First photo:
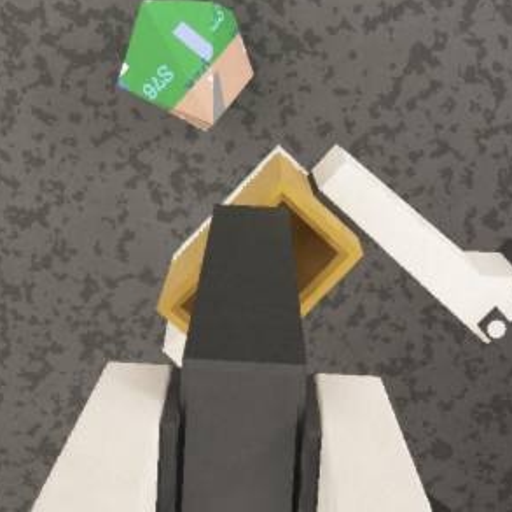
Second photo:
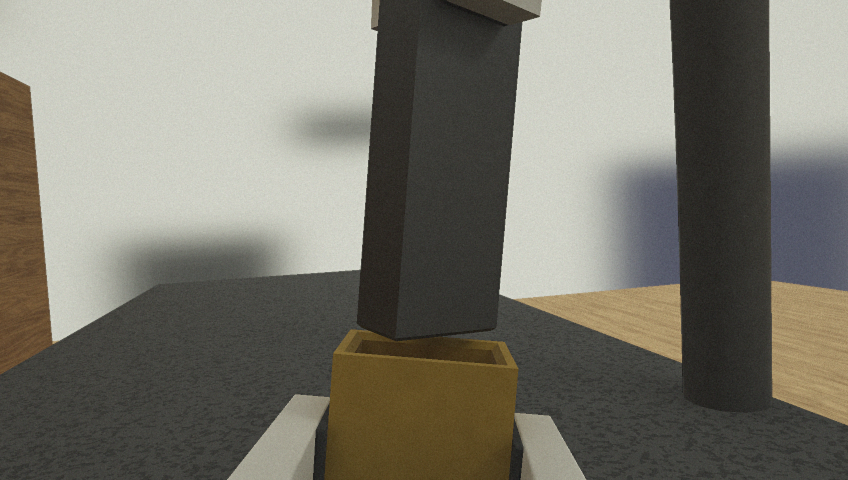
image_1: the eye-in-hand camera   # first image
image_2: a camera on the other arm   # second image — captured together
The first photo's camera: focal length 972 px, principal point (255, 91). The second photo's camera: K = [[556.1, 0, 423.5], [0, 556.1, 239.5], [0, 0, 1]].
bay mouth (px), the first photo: (259, 282)
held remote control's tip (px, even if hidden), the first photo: (247, 275)
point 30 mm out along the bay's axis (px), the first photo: (259, 327)
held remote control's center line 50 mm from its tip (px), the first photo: (243, 359)
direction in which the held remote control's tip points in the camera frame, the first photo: [0.01, -0.11, 0.99]
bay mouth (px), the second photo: (426, 347)
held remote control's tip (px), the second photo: (428, 329)
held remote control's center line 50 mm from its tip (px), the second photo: (443, 137)
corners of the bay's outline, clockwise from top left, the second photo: (362, 333), (492, 344), (499, 362), (352, 350)
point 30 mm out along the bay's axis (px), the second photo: (435, 230)
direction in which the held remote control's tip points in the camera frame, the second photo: [-0.08, 1.00, 0.06]
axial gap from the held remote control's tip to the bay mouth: 3.8 mm
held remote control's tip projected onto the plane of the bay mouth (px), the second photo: (427, 343)
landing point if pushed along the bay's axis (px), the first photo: (247, 271)
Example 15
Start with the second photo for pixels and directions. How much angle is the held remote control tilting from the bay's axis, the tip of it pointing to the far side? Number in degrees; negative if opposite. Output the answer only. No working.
0
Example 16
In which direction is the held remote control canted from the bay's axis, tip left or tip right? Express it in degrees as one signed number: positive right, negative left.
0
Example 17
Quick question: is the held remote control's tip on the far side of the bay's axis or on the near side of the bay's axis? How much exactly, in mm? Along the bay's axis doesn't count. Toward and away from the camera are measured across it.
far side, 3.8 mm
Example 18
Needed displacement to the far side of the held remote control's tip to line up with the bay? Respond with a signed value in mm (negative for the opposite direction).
-3.8
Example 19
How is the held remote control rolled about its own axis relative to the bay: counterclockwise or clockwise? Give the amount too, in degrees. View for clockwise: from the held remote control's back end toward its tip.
counterclockwise, 40°
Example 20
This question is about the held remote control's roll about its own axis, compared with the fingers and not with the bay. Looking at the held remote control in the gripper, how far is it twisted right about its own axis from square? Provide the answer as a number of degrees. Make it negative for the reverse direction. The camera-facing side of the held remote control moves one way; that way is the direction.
0
